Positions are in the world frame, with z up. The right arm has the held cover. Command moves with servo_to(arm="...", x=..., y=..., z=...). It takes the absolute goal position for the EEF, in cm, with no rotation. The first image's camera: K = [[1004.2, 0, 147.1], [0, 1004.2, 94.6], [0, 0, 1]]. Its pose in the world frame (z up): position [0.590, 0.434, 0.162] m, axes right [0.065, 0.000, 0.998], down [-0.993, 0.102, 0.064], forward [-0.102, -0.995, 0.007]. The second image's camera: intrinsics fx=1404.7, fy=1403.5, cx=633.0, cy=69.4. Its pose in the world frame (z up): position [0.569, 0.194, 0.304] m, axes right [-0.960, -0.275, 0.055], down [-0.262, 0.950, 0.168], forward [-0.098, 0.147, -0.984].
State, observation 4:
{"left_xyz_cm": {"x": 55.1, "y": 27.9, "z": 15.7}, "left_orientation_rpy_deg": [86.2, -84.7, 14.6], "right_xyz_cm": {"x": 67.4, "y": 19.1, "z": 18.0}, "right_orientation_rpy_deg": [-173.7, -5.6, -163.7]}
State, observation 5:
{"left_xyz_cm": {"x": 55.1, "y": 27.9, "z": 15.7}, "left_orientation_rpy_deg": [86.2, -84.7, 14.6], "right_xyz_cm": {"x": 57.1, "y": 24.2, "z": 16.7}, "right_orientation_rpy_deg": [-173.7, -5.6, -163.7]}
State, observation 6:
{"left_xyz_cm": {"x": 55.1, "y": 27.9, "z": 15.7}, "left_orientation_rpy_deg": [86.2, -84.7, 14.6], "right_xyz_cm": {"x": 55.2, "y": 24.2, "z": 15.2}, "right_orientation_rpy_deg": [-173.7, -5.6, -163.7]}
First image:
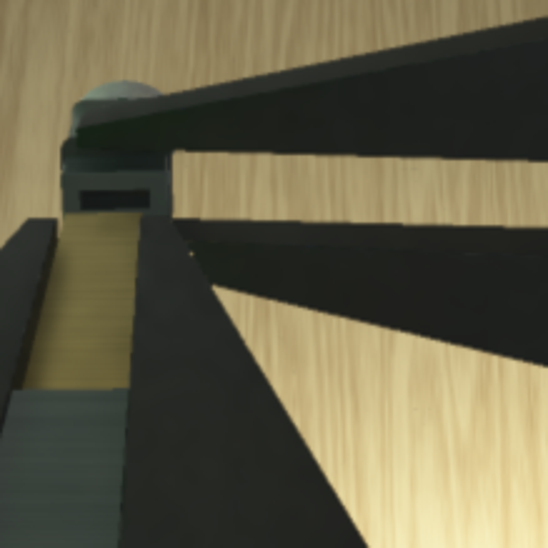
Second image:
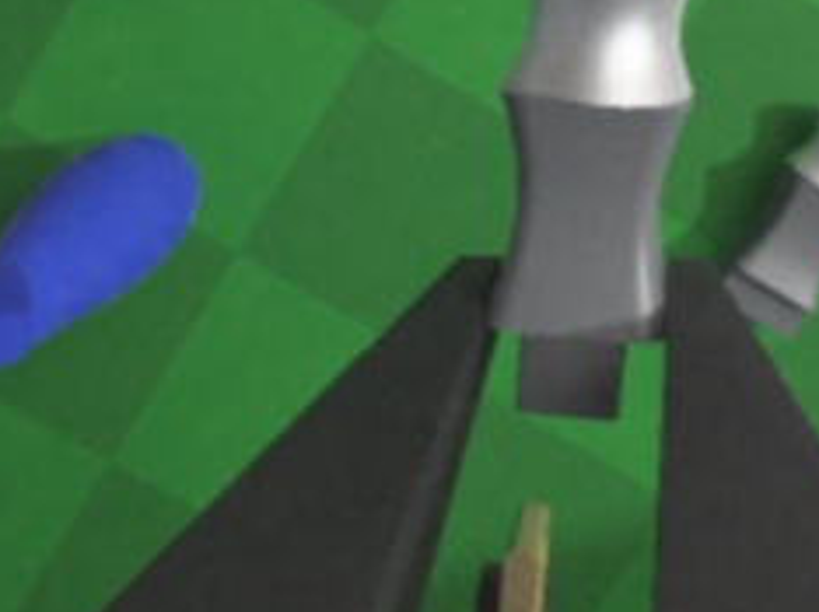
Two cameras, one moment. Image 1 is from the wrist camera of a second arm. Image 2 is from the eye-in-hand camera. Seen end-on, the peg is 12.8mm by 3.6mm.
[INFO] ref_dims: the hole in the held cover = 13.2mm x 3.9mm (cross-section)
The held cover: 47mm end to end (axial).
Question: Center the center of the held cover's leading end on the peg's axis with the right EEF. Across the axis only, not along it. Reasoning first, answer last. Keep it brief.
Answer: Now at {"x": 55.2, "y": 24.2, "z": 15.2}
Move by {"x": 0.3, "y": 0.1, "z": -0.1}
x: 55.2 + 0.3 = 55.5
y: 24.2 + 0.1 = 24.3
z: 15.2 - 0.1 = 15.1
Final answer: servo_to(arm="right", x=55.5, y=24.3, z=15.1)
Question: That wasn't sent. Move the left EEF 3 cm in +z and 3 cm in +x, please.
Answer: servo_to(arm="left", x=58.1, y=27.9, z=18.7)
